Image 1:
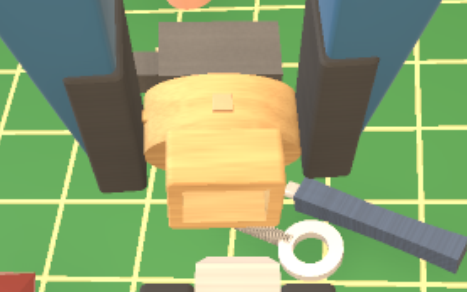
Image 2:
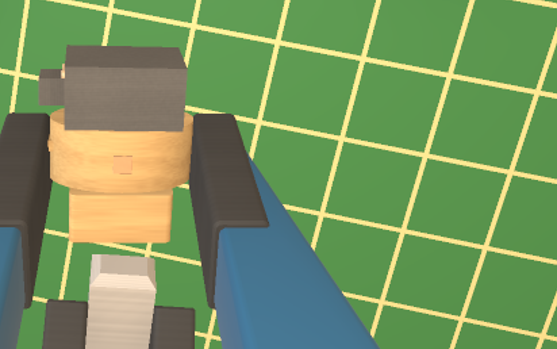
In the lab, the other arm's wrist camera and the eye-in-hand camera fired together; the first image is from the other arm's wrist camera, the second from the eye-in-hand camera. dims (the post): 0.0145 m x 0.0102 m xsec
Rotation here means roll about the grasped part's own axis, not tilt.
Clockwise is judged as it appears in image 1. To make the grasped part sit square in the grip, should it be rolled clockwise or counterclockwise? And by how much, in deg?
2.7° counterclockwise
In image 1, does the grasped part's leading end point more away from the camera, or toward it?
toward
